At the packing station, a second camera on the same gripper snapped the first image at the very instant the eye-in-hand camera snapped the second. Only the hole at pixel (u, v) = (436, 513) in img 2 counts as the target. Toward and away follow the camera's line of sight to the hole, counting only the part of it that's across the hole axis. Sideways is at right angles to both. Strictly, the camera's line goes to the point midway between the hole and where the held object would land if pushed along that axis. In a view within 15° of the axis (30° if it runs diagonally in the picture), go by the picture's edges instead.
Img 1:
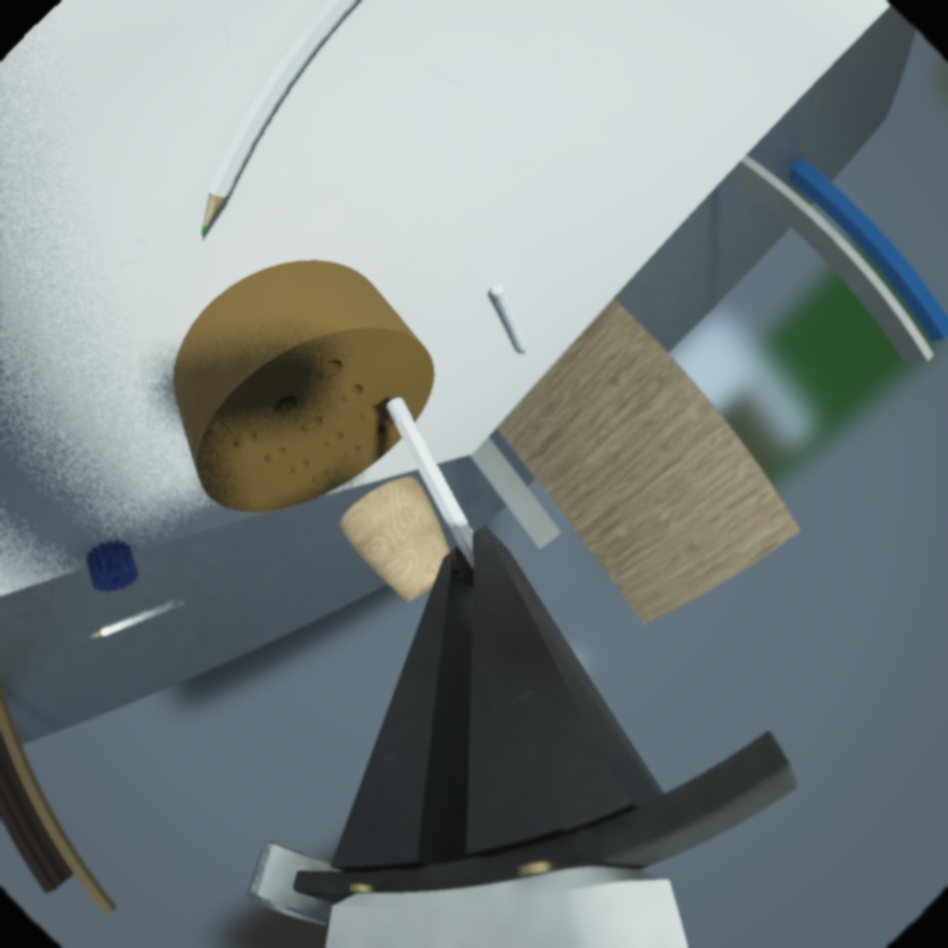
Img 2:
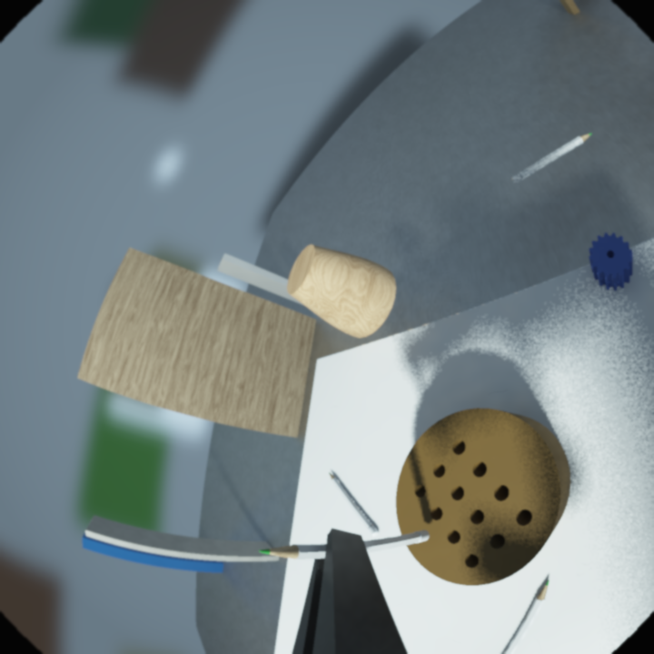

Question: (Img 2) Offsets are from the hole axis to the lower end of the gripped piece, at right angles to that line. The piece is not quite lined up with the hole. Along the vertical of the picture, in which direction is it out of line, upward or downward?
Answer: Downward
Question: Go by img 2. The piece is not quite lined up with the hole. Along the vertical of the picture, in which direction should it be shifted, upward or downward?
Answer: Upward
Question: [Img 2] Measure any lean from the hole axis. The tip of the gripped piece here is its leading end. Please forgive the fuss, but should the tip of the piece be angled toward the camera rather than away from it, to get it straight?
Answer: Yes
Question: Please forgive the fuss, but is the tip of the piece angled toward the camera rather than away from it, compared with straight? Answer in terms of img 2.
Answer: No
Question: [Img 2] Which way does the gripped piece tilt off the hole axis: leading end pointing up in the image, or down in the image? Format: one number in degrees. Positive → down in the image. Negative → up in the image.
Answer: +4
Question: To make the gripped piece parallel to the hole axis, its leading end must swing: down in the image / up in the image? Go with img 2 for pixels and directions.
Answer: up
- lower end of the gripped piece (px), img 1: (393, 402)
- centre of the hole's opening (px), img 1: (370, 412)
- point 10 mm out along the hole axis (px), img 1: (381, 428)
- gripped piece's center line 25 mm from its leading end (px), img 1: (420, 453)
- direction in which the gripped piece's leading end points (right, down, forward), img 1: [-0.48, -0.85, 0.22]
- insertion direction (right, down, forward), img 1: [-0.58, -0.78, 0.24]
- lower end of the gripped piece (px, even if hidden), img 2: (425, 535)
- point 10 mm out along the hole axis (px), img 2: (427, 516)
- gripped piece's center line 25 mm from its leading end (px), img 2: (400, 540)
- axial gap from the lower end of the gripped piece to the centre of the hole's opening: 7.5 mm
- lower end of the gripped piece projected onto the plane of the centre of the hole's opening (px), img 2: (432, 532)
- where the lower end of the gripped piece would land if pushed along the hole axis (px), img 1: (384, 389)
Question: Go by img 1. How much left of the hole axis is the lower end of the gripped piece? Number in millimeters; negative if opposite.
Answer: -10.5
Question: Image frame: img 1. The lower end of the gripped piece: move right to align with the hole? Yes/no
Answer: no
